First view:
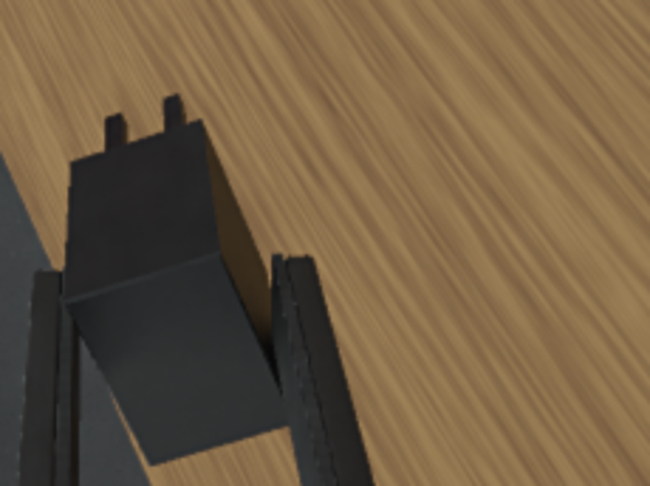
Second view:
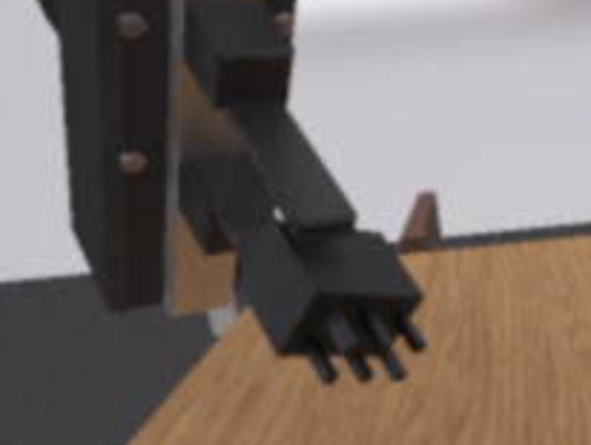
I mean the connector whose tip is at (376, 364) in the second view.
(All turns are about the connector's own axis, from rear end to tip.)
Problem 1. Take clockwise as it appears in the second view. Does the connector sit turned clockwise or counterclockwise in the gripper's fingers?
Clockwise
